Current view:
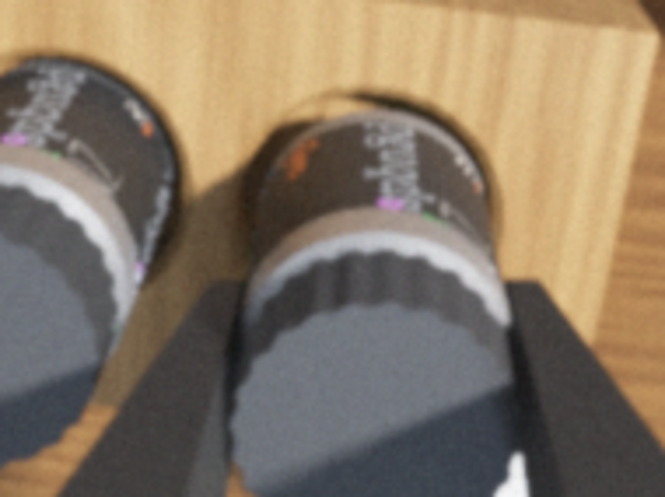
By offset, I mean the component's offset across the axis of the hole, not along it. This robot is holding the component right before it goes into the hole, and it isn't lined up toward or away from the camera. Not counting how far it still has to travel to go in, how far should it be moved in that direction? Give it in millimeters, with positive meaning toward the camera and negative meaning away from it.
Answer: -1.1 mm
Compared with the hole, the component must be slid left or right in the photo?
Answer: Left
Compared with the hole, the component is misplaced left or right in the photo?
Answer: Right
